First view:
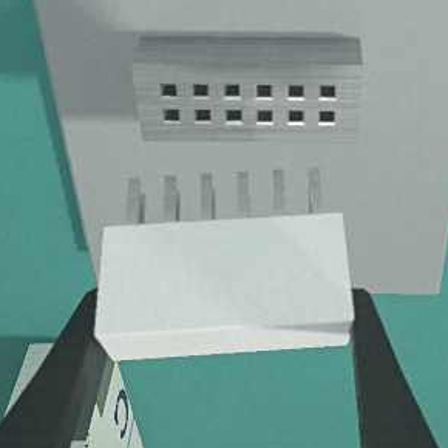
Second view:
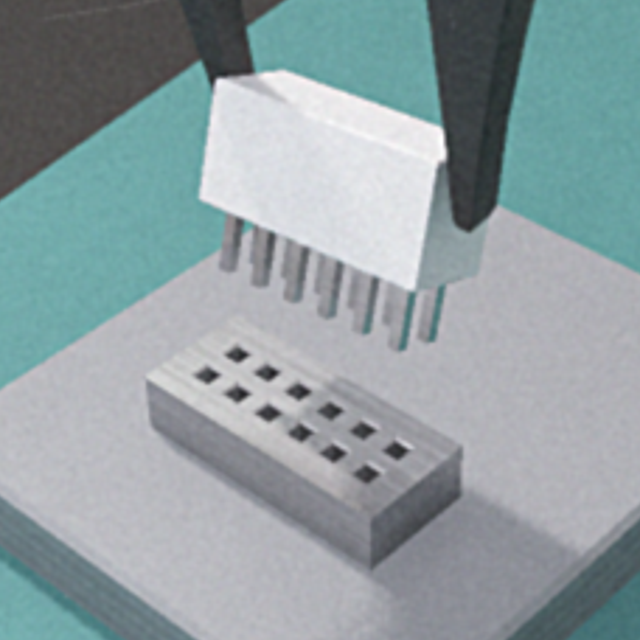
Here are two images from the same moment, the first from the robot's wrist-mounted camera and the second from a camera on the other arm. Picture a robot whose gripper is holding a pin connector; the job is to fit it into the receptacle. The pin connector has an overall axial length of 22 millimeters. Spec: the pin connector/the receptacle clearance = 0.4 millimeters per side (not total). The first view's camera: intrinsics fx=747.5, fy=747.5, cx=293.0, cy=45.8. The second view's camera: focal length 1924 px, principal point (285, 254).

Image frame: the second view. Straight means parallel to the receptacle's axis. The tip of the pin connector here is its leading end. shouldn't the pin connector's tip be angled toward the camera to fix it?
no
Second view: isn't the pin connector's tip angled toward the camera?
yes
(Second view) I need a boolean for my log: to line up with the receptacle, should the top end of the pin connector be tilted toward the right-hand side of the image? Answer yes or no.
no
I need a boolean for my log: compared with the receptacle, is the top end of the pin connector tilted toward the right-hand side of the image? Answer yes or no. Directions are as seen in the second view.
yes
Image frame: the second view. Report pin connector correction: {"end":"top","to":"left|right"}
{"end":"top","to":"left"}
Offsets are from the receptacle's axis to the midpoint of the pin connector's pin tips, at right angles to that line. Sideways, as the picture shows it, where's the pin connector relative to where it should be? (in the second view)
Too far right
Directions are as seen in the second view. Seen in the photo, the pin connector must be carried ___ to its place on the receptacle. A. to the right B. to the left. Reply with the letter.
B
